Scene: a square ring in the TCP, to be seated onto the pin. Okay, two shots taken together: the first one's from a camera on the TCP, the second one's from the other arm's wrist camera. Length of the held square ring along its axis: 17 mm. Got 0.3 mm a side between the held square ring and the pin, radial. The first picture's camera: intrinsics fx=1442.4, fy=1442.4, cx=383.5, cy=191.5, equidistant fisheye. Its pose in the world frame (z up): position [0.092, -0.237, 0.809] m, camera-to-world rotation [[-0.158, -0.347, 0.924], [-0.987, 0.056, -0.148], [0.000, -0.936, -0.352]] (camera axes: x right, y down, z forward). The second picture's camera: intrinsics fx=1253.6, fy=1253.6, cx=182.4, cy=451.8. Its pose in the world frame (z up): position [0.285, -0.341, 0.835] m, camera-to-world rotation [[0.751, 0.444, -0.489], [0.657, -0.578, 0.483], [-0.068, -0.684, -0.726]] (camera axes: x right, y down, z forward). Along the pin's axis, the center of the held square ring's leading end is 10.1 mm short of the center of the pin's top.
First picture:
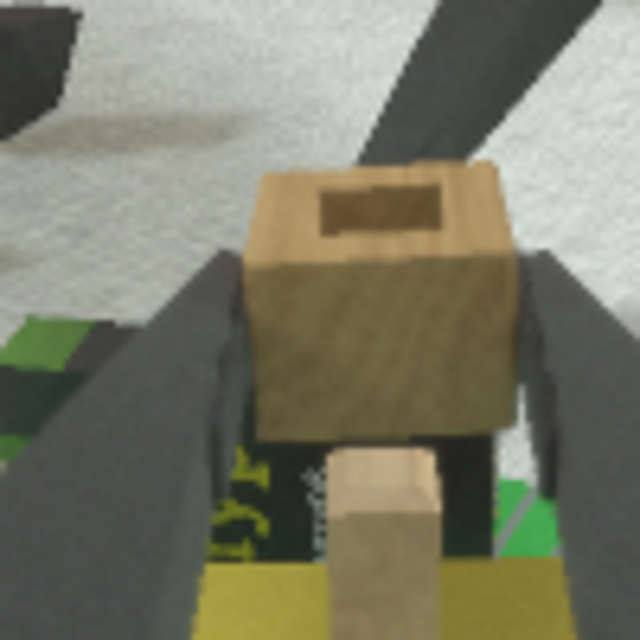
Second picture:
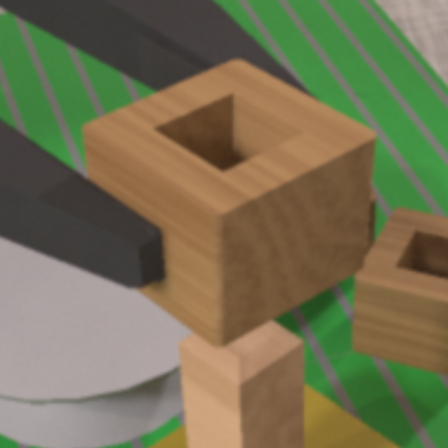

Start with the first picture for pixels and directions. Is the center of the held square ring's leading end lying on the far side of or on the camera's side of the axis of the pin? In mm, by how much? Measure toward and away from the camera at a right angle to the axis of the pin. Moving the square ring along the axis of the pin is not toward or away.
camera's side, 1 mm
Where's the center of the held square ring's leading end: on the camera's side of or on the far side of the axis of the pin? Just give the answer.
camera's side
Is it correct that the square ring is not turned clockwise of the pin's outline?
No
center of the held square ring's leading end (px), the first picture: (389, 378)
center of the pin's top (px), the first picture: (382, 466)
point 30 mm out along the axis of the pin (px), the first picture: (381, 172)
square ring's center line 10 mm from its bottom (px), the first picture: (383, 280)
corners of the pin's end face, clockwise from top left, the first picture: (345, 448), (416, 447), (420, 484), (346, 486)
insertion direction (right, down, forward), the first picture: [0.00, 0.94, 0.35]
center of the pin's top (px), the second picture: (240, 330)
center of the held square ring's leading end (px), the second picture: (228, 262)
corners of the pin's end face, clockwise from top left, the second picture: (199, 330), (241, 303), (281, 329), (238, 358)
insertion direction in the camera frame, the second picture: [0.07, 0.68, 0.73]
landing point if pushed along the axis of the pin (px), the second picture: (231, 329)
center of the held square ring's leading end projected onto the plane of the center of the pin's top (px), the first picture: (389, 470)
